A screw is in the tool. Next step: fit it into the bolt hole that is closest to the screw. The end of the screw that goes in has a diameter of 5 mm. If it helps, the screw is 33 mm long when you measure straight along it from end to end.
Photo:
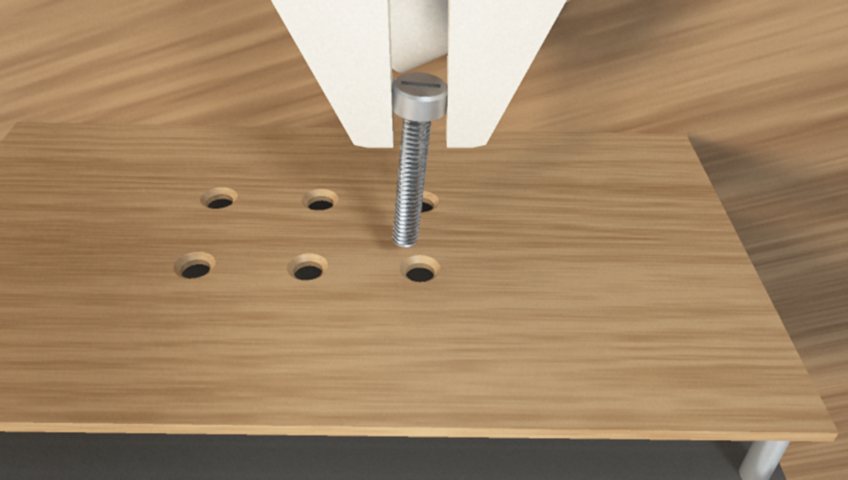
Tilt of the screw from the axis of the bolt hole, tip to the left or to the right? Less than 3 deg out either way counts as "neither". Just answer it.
left

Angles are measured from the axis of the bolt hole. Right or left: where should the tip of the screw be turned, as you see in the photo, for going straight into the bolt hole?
right

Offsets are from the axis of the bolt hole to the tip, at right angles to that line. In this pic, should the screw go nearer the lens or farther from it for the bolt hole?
Nearer
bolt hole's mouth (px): (420, 268)
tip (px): (404, 239)
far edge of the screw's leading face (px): (405, 231)
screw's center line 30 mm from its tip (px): (419, 101)
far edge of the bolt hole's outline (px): (420, 258)
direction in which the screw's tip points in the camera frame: [-0.10, 0.77, 0.63]
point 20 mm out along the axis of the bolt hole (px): (421, 184)
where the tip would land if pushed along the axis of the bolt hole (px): (404, 264)
